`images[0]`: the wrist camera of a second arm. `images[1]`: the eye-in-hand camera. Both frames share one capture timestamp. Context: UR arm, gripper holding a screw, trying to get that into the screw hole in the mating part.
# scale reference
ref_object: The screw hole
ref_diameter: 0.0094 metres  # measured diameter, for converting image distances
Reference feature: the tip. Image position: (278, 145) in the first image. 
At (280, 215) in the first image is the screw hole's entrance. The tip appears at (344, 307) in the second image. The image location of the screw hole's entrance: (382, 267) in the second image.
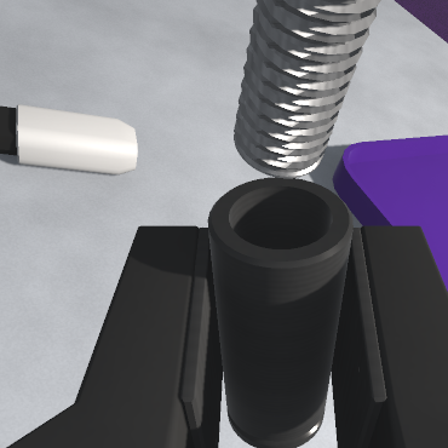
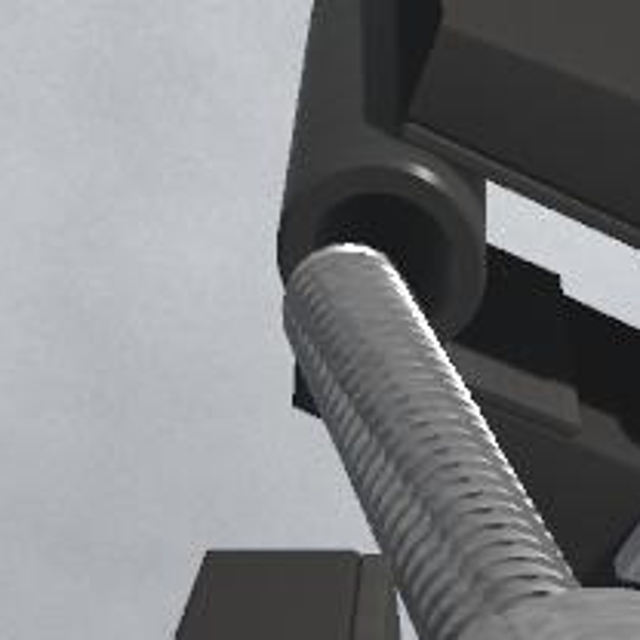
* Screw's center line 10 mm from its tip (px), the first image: (309, 31)
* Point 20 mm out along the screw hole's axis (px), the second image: (369, 465)
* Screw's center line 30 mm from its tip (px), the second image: (492, 602)
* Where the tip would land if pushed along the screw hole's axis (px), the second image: (349, 257)
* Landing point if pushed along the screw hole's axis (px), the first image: (277, 202)

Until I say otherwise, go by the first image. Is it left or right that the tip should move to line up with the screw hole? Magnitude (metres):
Right, 0.0003 m

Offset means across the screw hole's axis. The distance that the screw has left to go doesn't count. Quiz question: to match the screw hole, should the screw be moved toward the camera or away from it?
Toward it

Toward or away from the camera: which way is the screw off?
Away from the camera

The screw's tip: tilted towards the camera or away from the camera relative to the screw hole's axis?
Away

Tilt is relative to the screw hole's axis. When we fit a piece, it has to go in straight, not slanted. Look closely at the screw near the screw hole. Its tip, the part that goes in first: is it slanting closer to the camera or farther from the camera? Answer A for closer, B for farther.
B

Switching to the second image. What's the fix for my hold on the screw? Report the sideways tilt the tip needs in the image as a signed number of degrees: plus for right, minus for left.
16°

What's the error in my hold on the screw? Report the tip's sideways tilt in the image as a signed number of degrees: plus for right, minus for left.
-16°

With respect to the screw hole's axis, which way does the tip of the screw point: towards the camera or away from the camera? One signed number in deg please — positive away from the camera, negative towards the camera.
7
